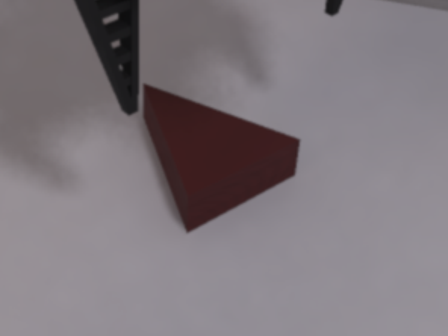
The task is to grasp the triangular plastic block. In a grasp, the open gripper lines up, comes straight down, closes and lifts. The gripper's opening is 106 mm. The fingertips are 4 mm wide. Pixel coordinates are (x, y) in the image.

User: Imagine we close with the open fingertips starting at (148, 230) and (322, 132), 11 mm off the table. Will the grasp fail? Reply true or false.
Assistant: false
